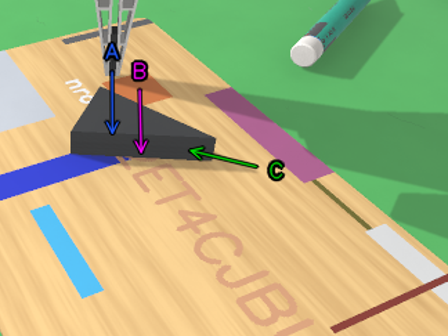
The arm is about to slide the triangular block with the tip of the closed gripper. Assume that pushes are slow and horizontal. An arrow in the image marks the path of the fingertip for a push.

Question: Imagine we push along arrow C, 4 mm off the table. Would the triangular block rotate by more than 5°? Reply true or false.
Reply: false
